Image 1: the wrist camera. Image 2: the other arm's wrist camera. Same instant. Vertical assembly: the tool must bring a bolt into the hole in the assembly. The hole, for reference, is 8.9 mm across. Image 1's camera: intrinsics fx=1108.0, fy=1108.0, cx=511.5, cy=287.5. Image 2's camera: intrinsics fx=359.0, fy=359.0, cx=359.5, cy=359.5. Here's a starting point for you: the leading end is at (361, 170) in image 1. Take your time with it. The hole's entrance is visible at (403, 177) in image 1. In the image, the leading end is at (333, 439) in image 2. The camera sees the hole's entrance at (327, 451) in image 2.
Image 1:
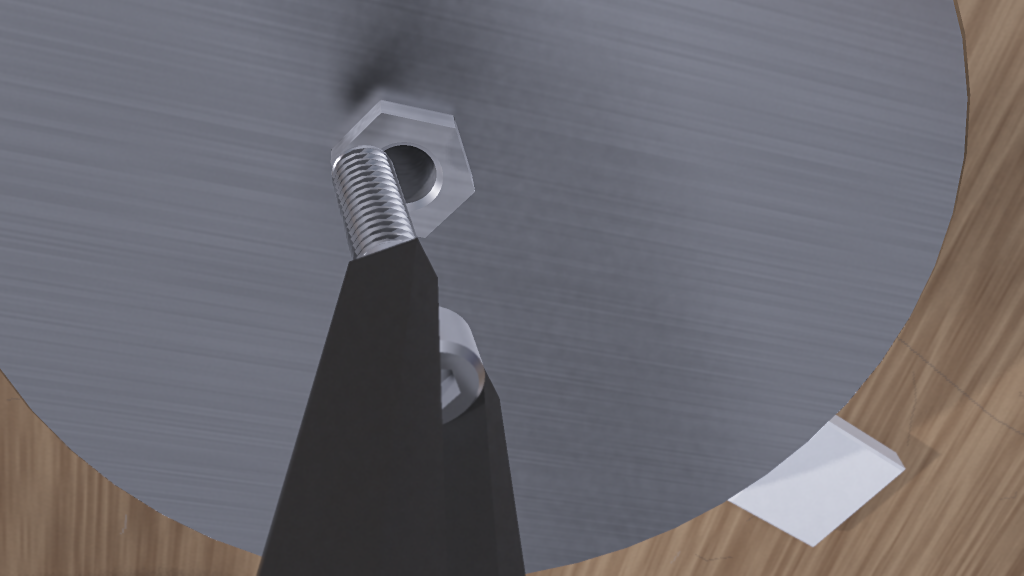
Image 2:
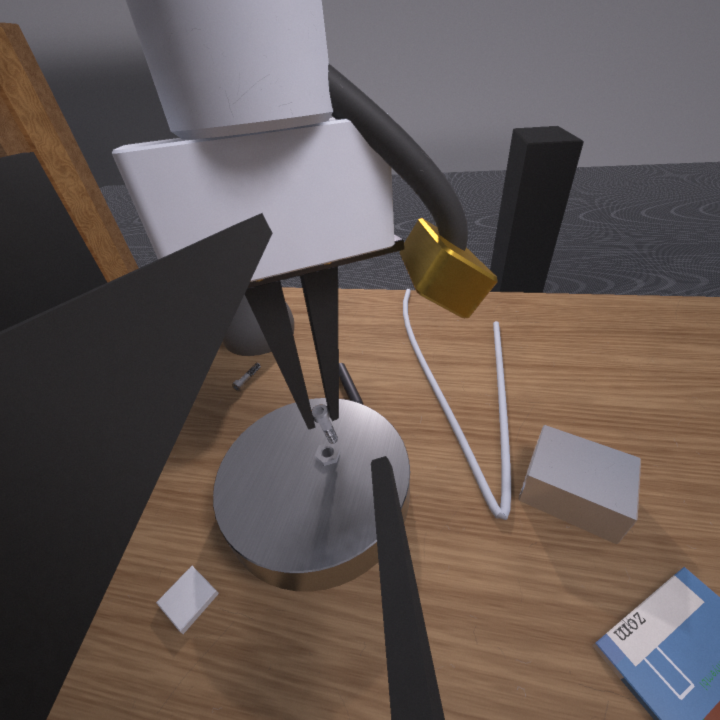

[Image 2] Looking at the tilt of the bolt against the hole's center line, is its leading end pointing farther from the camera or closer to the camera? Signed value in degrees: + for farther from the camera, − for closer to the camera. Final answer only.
7
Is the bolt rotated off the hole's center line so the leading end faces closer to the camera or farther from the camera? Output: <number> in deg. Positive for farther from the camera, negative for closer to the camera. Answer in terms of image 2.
7
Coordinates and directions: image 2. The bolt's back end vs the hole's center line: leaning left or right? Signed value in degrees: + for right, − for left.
-8
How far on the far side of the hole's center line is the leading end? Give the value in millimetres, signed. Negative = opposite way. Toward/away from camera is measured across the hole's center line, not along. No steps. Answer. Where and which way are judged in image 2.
4.1
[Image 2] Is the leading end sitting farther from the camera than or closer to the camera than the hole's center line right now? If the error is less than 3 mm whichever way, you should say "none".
farther
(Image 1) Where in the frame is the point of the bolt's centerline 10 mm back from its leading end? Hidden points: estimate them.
(375, 216)
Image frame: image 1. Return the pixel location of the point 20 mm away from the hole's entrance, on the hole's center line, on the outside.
(408, 255)
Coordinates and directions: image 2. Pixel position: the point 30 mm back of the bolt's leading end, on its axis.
(323, 418)
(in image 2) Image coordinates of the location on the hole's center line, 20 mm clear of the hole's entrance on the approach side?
(323, 435)
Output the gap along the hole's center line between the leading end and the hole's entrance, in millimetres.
7.8 mm
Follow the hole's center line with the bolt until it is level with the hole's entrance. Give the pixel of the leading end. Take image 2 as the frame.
(334, 445)
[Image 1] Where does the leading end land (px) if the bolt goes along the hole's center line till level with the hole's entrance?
(361, 142)
